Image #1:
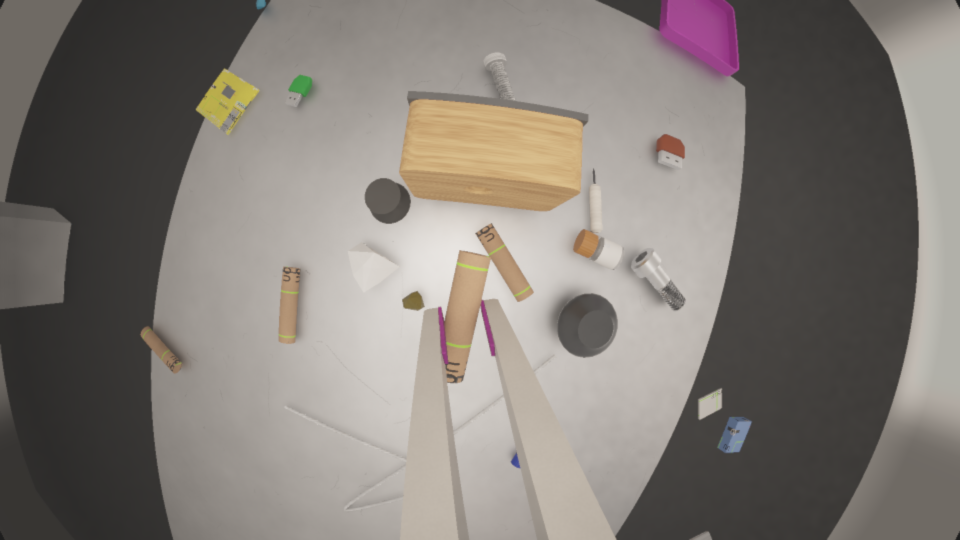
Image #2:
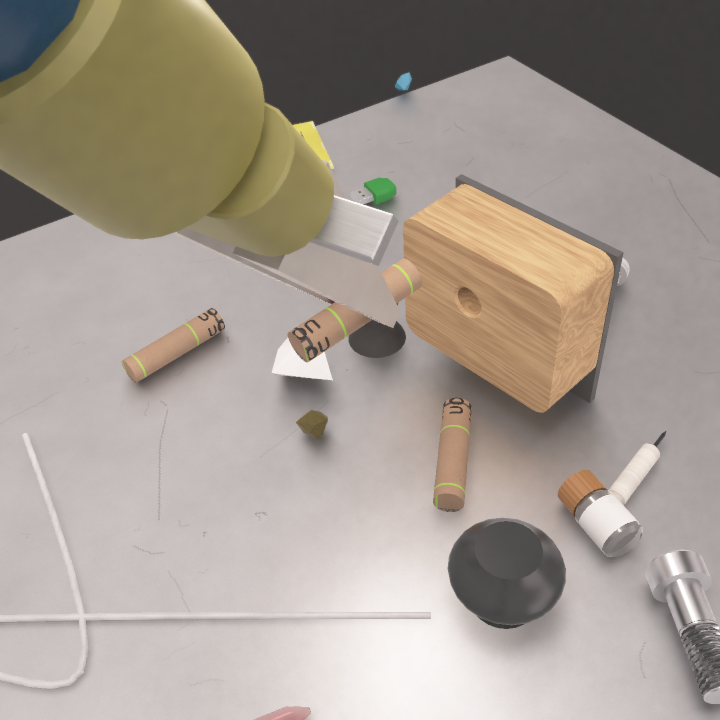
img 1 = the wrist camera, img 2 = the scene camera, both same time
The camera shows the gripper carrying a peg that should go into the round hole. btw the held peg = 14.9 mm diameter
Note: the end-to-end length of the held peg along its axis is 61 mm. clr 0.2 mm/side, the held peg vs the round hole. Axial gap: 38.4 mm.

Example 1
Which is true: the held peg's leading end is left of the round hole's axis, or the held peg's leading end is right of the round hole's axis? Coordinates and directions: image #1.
right

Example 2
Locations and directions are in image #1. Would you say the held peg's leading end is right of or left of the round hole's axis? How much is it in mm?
1 mm right

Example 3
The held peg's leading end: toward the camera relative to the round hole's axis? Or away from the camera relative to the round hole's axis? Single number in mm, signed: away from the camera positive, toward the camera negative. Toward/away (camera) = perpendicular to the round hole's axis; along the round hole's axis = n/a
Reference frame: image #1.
-42

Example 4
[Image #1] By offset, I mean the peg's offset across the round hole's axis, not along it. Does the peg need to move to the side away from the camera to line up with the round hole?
Yes

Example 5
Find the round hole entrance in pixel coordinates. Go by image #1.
[478, 190]

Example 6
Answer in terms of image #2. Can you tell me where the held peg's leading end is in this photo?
[411, 273]

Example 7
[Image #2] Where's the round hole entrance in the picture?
[467, 302]

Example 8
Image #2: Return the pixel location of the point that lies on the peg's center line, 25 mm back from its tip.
[366, 302]

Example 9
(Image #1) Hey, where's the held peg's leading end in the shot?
[475, 253]

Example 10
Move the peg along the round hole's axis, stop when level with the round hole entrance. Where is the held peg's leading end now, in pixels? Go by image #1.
[483, 171]

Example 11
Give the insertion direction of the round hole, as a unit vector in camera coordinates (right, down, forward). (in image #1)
[0.10, -1.00, -0.01]

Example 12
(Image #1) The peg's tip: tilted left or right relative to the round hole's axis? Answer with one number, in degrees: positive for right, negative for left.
7

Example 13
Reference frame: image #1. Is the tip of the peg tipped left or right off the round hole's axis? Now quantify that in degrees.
7° right

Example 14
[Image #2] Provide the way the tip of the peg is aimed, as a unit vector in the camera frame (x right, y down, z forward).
[0.78, -0.53, 0.32]

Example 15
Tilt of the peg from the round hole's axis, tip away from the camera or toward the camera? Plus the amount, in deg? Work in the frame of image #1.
6° toward

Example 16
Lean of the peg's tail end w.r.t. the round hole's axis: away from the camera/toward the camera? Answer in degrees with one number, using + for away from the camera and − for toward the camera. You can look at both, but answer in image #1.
6

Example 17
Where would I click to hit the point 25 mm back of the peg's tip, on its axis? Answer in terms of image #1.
[463, 306]

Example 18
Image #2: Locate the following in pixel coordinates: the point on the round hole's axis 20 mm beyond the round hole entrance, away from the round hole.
[439, 323]

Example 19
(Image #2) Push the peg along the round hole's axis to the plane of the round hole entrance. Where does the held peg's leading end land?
[469, 233]

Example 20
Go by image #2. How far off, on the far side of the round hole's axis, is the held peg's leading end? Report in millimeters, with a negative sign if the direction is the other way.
-33

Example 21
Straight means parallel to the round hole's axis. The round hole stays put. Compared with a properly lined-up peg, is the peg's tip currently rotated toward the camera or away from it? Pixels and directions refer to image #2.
The tip is rotated 9° toward the camera.
